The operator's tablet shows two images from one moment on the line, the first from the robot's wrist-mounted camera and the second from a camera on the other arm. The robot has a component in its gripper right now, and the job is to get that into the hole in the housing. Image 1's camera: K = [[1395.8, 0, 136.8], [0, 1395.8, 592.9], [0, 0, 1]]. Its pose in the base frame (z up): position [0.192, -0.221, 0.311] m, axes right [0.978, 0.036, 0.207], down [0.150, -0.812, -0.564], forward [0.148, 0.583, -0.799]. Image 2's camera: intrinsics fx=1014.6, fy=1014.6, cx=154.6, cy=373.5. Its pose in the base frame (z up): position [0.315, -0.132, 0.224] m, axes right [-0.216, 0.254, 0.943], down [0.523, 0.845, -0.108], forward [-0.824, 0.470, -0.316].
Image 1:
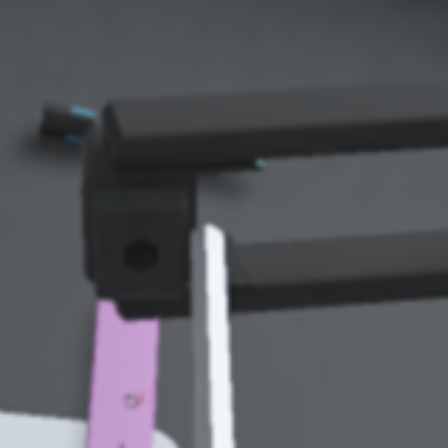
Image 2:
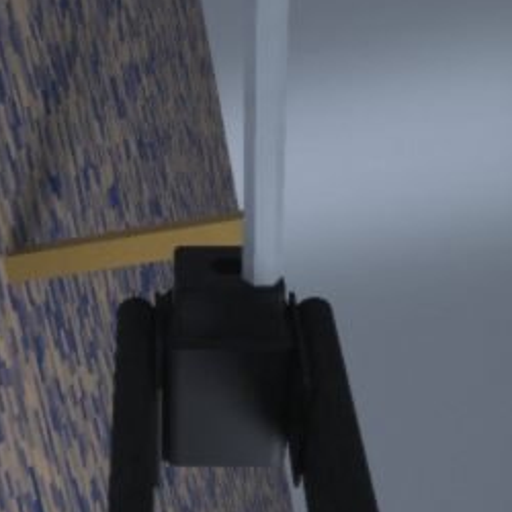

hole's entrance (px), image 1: (140, 255)
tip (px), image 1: (206, 239)
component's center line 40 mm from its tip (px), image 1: (212, 431)
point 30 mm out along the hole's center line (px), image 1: (146, 381)
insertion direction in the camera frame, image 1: [-0.02, -0.64, 0.77]
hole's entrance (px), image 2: (227, 265)
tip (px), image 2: (262, 279)
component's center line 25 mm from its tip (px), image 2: (265, 38)
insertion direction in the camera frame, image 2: [0.00, 0.84, 0.54]
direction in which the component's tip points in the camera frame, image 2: [0.04, 0.87, 0.50]
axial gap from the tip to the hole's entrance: 2 mm
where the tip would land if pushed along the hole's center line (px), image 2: (261, 298)
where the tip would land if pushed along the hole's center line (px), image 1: (205, 231)
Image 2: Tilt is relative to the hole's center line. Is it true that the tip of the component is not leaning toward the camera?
No
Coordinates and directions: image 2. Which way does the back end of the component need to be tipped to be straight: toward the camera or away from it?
The back end needs to be tipped toward the camera.
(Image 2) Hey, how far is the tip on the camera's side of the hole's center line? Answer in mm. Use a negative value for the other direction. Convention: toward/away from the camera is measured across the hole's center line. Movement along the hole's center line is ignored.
8
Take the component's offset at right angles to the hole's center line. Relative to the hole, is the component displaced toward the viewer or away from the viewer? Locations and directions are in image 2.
Toward the viewer
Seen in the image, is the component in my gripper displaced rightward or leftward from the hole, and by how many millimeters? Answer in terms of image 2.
Rightward, 4 mm
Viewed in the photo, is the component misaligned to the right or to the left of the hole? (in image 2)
Right
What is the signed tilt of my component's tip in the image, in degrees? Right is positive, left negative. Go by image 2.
2.6°
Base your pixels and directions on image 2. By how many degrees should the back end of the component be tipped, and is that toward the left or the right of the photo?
2.6°, toward the right.
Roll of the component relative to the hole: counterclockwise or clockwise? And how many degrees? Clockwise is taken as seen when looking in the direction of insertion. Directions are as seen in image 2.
0.0°
